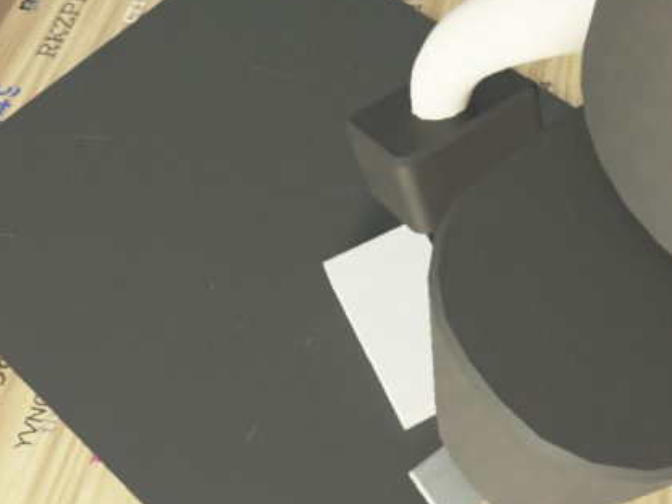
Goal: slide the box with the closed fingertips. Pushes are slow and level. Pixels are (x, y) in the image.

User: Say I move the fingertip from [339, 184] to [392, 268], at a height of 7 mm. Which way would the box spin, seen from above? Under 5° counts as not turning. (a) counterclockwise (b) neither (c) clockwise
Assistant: b
